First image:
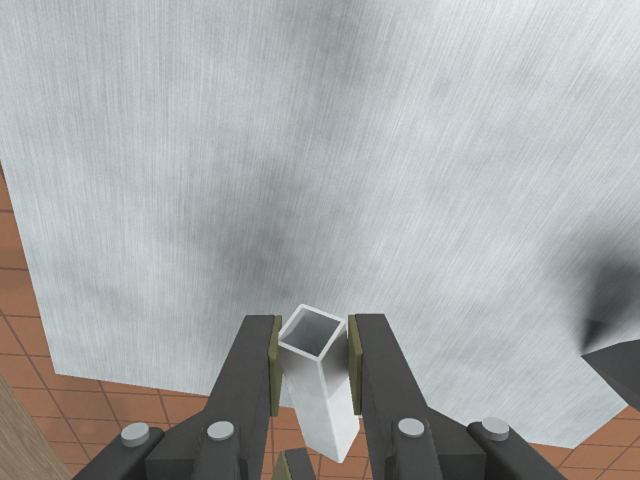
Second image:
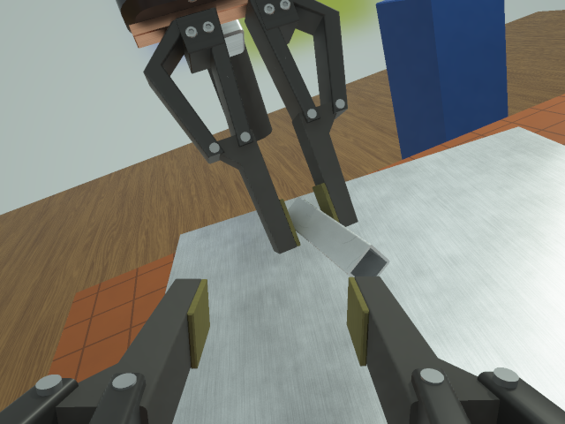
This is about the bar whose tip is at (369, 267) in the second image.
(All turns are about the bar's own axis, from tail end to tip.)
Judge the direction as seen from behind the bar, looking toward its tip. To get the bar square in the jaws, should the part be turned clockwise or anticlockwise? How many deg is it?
Anticlockwise, 31.1°
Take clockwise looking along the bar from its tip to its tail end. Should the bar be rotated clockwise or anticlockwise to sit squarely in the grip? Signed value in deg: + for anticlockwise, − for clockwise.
-31.1
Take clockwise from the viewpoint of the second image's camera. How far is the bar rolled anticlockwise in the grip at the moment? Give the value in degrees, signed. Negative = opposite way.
31.1
